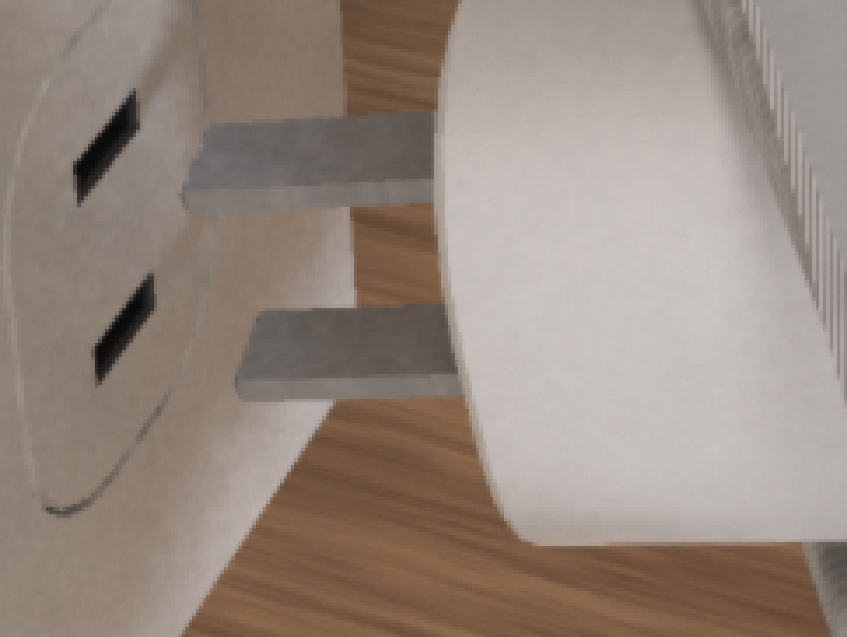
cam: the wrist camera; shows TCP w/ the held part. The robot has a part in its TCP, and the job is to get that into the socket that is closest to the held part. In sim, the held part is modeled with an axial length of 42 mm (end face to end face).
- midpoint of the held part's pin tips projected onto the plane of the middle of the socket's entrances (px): [116, 238]
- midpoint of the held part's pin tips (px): [220, 264]
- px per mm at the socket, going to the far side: 7.1
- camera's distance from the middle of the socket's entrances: 19.5 cm
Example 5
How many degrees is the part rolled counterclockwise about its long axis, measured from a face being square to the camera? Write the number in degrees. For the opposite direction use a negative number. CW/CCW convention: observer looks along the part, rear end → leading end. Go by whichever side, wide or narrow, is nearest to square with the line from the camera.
36
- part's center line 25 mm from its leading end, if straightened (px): [663, 373]
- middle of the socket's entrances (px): [116, 238]
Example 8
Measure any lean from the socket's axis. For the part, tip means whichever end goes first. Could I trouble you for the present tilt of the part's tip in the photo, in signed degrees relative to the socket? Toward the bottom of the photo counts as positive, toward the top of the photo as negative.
+16°
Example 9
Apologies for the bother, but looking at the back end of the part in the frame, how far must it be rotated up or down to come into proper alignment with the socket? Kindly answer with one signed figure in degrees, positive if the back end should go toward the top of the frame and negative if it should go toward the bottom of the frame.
-16°
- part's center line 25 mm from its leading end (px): [680, 244]
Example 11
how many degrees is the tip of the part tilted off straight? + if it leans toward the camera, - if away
+2°
